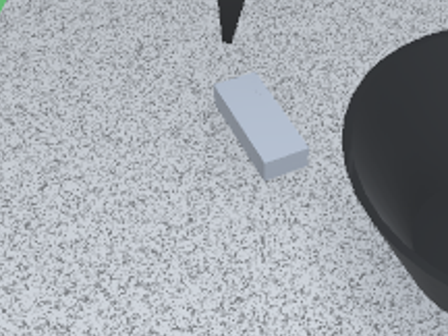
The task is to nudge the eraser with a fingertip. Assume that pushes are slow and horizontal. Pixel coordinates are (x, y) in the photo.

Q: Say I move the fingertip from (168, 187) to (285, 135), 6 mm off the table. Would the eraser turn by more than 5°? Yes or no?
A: Yes

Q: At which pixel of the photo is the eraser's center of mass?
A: (259, 124)

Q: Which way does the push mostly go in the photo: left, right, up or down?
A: right
